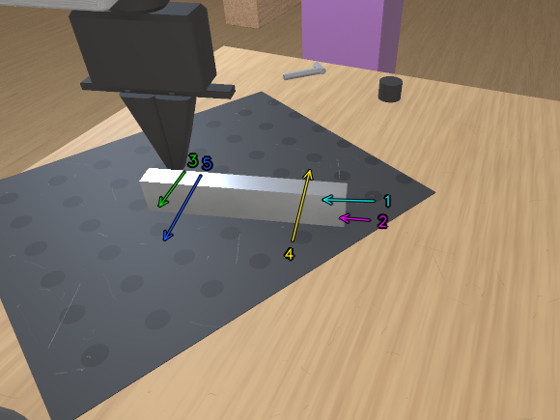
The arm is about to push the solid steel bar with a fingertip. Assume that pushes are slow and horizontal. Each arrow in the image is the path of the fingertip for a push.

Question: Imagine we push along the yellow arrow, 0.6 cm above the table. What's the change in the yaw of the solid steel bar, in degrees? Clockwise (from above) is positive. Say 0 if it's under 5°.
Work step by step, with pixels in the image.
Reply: The push goes from [292, 241] to [309, 170].
In the image, it goes mostly up.
The center of mass is at [245, 197]. Projected to the push's height, it's at [246, 205].
The push's line passes right of the center of mass.
Pushing up, right of the center of mass, turns it counterclockwise.
Answer: -45
